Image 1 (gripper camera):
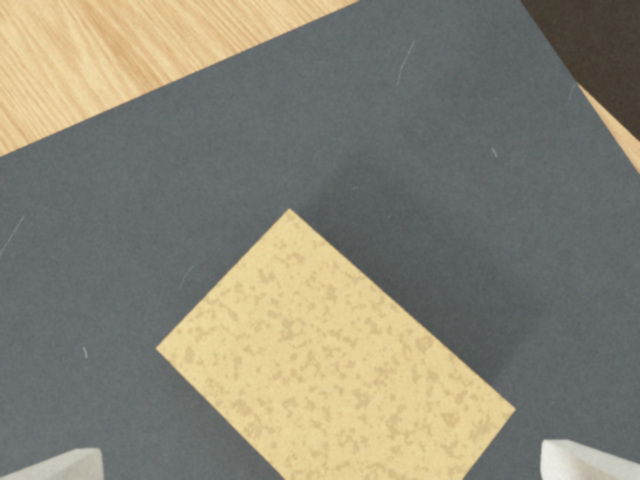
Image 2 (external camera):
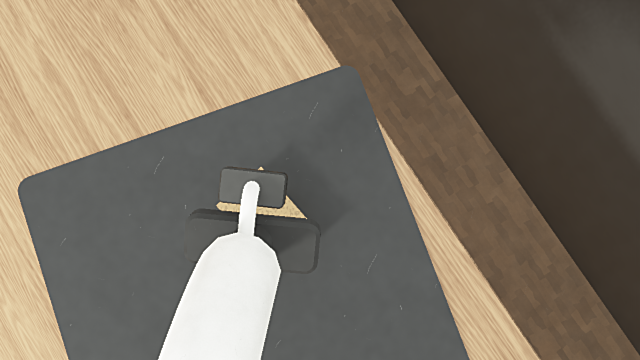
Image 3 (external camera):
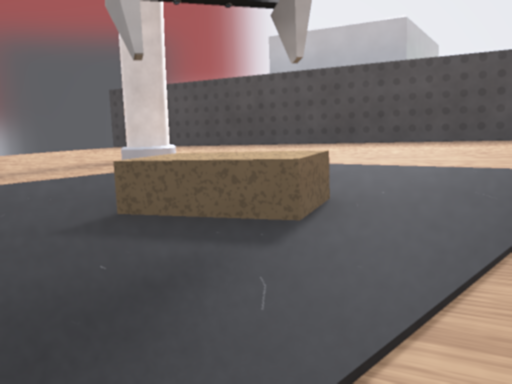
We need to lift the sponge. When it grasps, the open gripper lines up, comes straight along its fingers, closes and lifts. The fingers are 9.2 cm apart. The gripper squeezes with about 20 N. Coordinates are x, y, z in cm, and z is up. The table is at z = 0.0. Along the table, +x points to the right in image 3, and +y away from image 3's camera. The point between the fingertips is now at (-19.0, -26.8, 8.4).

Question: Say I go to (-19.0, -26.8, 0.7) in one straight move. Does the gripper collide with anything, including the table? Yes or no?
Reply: Yes
